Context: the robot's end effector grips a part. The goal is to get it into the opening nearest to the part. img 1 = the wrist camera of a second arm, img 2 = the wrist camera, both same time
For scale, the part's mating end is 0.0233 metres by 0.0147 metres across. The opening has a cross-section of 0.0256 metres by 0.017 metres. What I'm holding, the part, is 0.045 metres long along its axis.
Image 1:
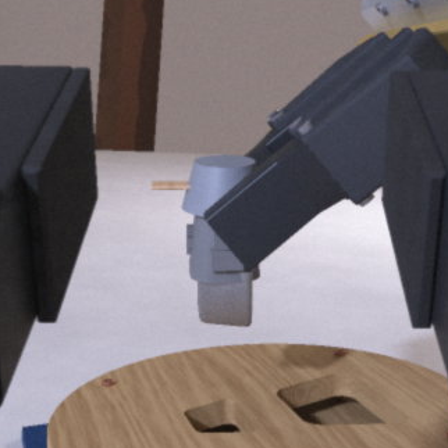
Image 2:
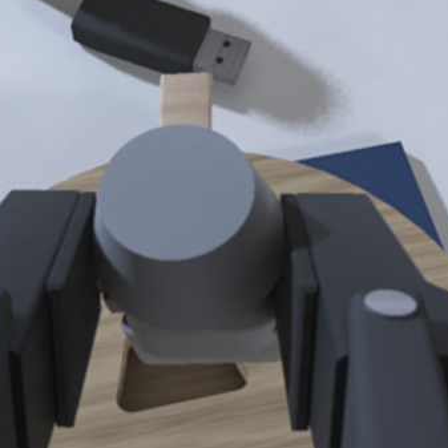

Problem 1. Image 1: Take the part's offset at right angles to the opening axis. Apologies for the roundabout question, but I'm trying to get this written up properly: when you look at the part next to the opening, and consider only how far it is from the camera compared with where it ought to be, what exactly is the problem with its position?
It's too far from the camera

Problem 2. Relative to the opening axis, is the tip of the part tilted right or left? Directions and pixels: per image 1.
left

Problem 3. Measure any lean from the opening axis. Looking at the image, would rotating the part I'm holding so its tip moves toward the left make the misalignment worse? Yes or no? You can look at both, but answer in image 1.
Yes

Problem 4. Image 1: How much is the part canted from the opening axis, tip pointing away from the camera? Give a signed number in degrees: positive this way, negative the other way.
6.1

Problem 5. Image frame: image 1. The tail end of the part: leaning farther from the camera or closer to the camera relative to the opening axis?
closer

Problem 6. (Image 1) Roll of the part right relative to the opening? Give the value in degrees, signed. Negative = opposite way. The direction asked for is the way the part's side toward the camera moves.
-12.9
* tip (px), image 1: (223, 312)
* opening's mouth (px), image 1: (218, 417)
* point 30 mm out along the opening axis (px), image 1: (215, 311)
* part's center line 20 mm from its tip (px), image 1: (224, 245)
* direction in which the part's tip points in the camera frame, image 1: [-0.01, 0.99, 0.10]
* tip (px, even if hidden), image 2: (213, 320)
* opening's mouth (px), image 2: (177, 358)
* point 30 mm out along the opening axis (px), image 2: (172, 299)
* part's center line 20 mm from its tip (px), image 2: (199, 273)
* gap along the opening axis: 28 mm
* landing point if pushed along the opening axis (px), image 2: (211, 372)
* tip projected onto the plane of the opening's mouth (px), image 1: (225, 408)
